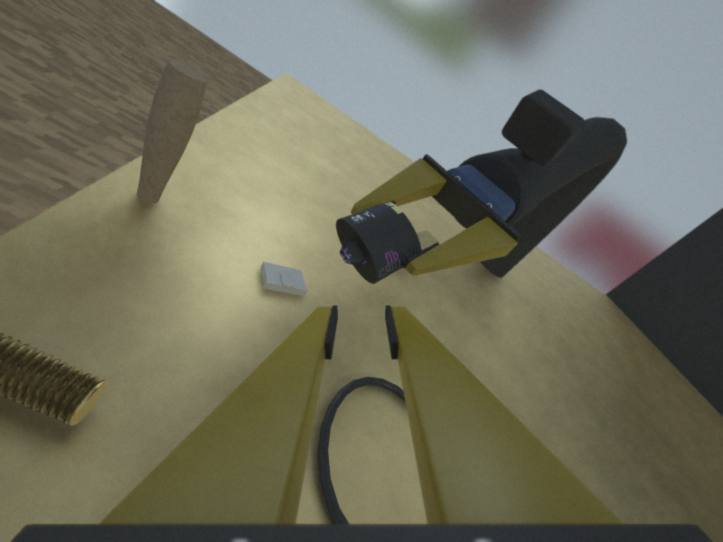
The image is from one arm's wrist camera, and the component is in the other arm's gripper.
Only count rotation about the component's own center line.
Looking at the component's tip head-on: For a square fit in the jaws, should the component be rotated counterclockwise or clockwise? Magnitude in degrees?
17° counterclockwise
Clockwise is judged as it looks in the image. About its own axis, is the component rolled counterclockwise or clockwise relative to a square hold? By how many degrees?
17° clockwise
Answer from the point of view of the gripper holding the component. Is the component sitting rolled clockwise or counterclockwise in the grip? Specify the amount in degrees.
17° counterclockwise
